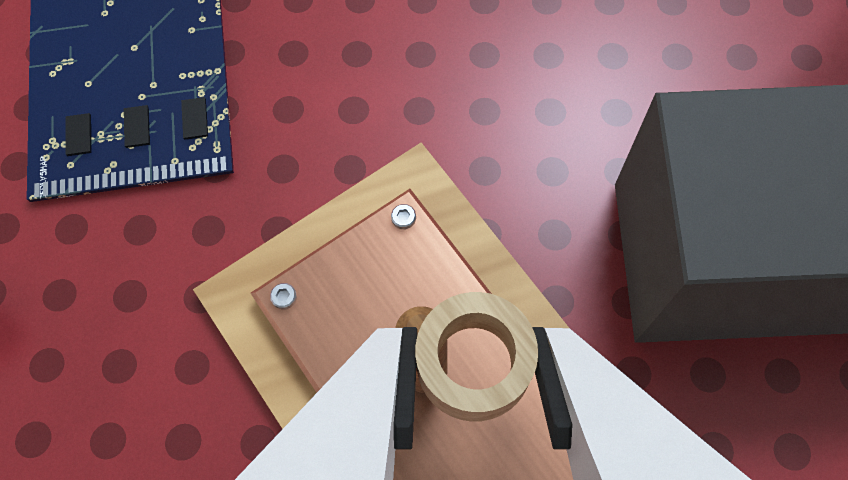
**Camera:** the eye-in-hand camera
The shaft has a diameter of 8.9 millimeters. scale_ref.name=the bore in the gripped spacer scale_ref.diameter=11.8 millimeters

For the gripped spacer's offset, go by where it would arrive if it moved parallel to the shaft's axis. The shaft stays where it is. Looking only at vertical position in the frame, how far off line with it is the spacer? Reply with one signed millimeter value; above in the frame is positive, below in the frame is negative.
-7 mm

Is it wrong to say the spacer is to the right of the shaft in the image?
No

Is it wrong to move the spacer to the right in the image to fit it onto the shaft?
Yes
